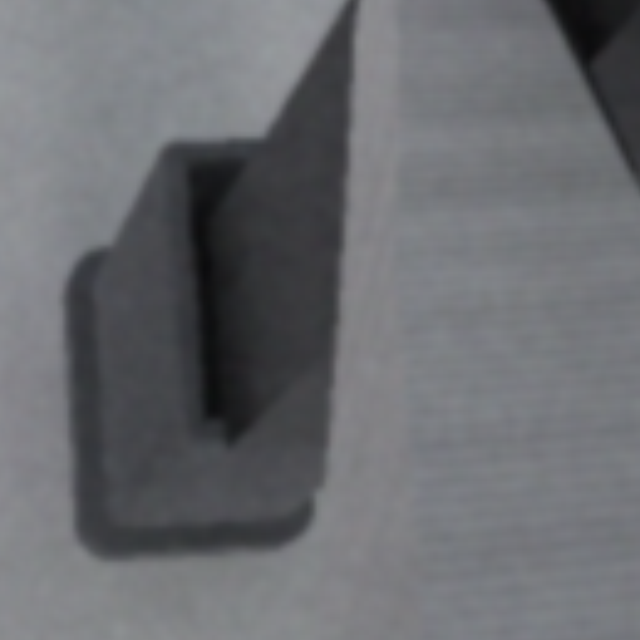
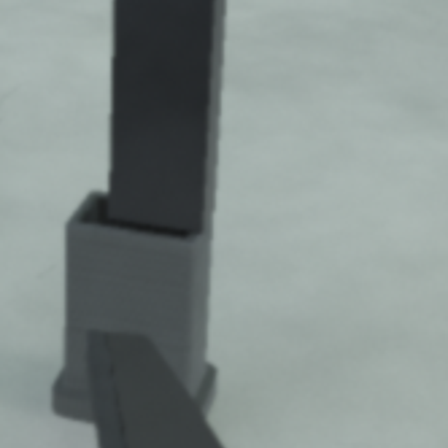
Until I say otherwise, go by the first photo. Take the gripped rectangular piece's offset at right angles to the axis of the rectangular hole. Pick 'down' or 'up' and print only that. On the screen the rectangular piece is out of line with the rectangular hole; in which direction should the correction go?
up
